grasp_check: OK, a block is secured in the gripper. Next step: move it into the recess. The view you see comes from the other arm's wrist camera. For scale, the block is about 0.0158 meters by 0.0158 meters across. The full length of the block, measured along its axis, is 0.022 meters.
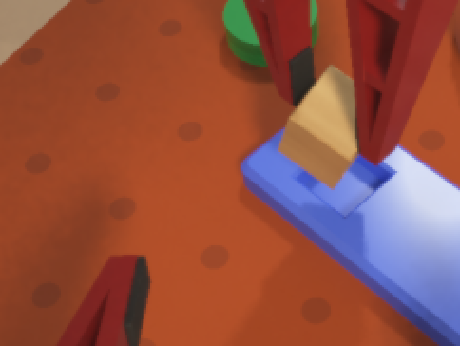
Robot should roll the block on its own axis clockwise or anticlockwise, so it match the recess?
clockwise
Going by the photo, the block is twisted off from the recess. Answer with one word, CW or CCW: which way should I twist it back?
CW
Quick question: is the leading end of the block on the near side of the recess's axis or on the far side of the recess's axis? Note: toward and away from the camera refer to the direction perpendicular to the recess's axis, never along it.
near side
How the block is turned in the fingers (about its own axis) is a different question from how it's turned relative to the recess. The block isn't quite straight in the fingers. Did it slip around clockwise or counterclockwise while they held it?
It slipped around counterclockwise, 10 degrees.
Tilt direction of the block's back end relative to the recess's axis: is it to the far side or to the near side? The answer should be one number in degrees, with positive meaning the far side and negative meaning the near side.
-19
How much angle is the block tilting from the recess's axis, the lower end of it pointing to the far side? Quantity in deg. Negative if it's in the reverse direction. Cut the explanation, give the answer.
19
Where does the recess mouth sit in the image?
(343, 174)
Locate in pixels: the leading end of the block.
(324, 145)
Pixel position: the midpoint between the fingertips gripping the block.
(335, 122)
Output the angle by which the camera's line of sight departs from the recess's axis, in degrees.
37°
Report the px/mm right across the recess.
4.0
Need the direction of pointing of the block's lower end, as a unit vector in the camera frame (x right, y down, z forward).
[-0.15, 0.34, 0.93]
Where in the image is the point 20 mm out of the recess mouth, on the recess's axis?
(341, 122)
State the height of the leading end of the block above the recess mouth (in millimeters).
15.3 mm
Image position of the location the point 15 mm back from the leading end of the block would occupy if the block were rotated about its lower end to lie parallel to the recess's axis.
(320, 103)
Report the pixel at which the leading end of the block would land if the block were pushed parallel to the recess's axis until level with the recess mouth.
(326, 184)
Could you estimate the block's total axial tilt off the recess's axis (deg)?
22°
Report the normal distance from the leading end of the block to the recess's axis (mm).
5.1 mm
